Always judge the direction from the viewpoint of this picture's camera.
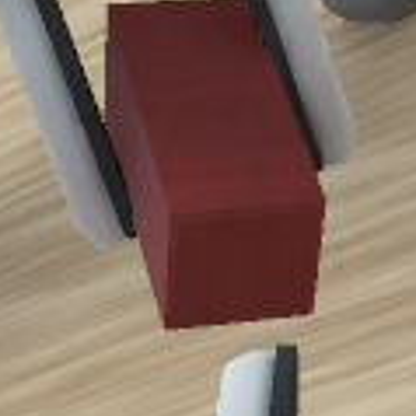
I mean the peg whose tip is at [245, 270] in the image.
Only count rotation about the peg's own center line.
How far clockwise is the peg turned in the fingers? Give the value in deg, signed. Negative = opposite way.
+19.3
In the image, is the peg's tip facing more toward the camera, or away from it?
toward
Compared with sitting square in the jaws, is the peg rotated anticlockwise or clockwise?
clockwise
